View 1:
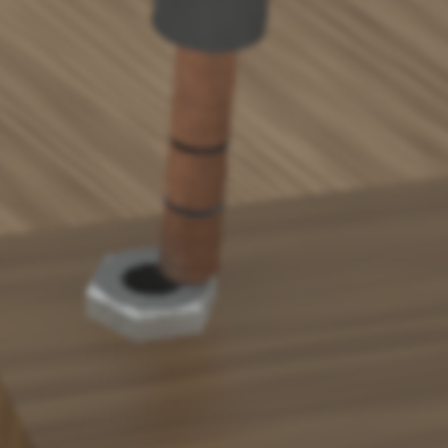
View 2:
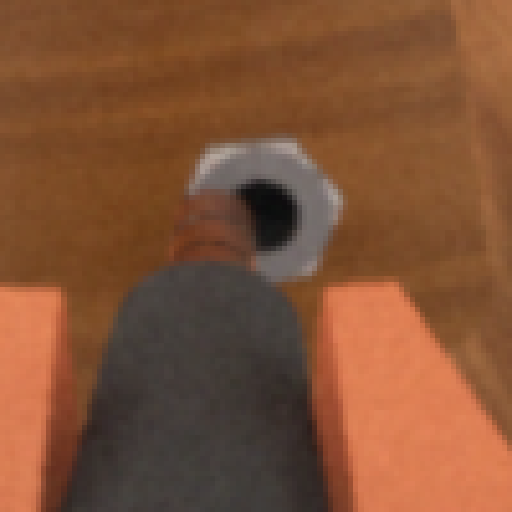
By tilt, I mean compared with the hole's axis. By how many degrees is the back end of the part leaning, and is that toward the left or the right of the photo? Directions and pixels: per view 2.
2°, toward the left.

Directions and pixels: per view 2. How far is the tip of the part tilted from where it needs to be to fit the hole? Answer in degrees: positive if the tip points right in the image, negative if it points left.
+2°

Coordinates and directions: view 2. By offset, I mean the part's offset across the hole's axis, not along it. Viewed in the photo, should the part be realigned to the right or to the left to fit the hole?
Right

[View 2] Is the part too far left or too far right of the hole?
left

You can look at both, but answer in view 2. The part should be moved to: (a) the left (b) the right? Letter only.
b
